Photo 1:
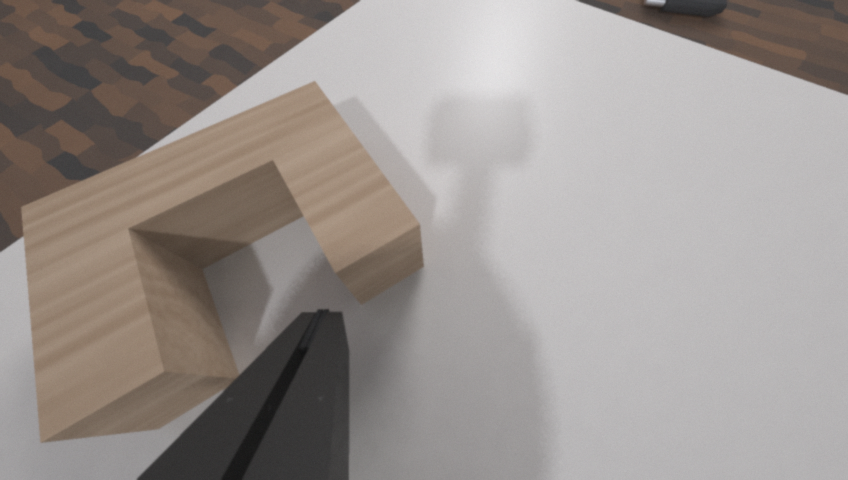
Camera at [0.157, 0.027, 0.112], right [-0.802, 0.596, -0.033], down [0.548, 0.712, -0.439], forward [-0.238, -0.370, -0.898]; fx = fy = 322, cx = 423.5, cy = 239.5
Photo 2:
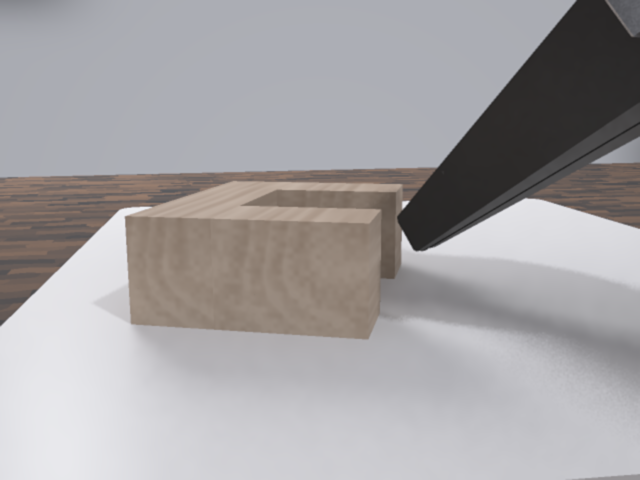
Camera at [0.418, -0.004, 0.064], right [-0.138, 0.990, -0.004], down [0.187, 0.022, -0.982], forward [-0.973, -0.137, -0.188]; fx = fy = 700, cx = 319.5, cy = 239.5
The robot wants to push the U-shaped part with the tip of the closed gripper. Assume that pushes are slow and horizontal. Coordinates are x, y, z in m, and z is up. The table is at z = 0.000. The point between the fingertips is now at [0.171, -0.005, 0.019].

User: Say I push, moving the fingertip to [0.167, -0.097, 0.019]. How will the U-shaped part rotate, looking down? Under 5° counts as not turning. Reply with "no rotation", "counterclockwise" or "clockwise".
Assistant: counterclockwise

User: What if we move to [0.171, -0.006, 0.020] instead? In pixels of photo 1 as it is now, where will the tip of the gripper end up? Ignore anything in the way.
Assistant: [325, 325]
